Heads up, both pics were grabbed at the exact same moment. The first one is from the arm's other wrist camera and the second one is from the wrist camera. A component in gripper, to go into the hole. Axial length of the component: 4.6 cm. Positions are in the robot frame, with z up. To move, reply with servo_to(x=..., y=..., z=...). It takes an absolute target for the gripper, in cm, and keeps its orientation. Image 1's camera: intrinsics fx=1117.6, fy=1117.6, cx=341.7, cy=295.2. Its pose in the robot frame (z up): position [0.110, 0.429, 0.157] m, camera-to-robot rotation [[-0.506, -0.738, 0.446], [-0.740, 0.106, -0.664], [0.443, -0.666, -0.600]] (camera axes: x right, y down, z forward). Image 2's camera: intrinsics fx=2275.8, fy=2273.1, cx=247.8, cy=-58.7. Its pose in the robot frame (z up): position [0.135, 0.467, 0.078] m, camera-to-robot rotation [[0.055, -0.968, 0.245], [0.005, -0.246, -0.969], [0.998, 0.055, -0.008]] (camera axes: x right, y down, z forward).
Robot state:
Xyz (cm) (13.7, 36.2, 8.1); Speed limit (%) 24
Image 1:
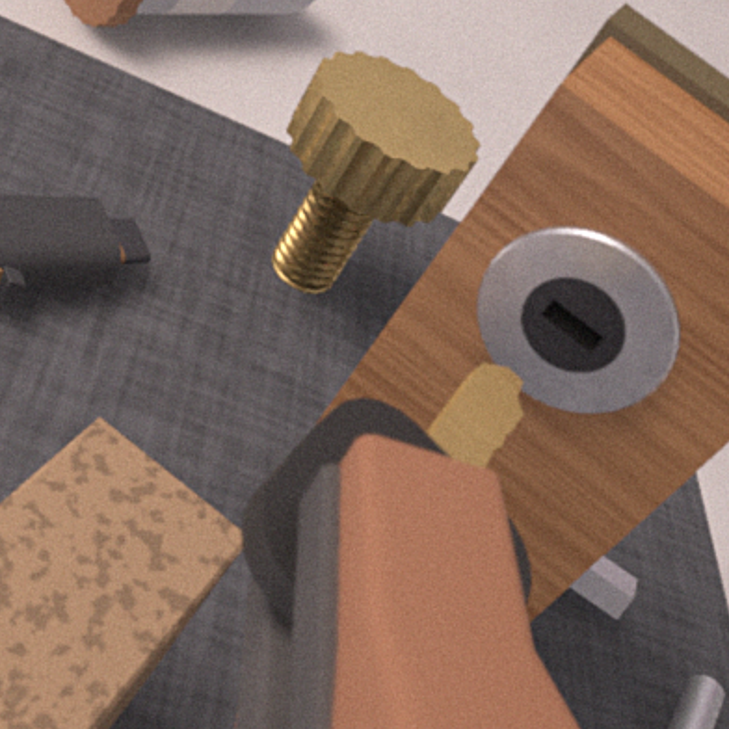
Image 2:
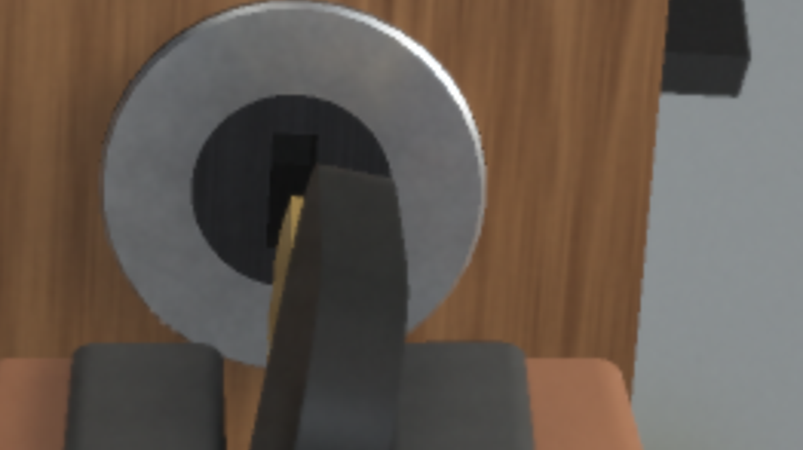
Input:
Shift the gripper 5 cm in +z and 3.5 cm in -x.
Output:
servo_to(x=10.2, y=36.2, z=13.1)
